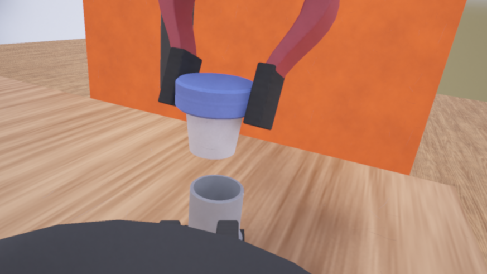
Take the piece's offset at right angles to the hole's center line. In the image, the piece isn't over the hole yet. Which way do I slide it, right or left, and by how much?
Right, 3.5 mm
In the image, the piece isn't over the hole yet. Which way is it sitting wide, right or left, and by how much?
Left, 3.5 mm
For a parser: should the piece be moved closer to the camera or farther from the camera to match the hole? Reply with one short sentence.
It should be moved farther from the camera.
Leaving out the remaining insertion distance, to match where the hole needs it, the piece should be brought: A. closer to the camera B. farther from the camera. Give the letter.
B
